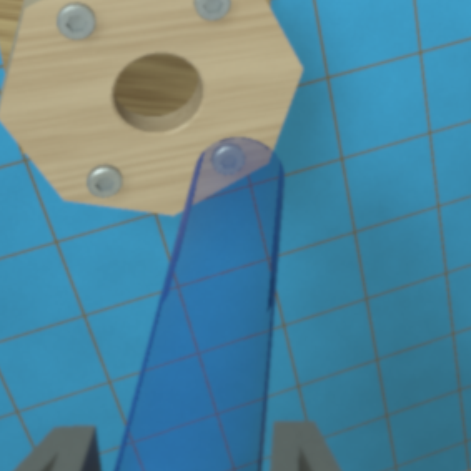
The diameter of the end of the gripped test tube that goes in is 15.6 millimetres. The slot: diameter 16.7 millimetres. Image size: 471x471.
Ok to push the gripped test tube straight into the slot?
Not yet. Tilt the gripped test tube's rear end 14° right and 7° farther from the camera, pivoting on its tip. Shift the gripped test tube 9.6 mm left and 7.5 mm closer to the camera. Then push it straight in.
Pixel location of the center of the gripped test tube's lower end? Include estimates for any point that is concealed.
(239, 174)
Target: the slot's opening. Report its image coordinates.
(159, 95)
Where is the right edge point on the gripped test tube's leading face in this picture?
(279, 166)
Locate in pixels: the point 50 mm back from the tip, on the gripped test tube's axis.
(205, 374)
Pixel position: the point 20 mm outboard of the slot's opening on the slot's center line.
(172, 149)
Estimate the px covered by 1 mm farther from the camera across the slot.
4.7
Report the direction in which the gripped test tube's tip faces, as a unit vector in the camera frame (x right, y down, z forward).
[-0.03, -0.38, 0.92]
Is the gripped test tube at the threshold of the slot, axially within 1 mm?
No
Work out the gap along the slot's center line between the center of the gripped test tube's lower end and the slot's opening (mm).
22.1 mm
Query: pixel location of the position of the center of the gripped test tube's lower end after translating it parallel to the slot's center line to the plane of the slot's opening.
(218, 113)
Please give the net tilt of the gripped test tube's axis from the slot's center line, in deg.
16°
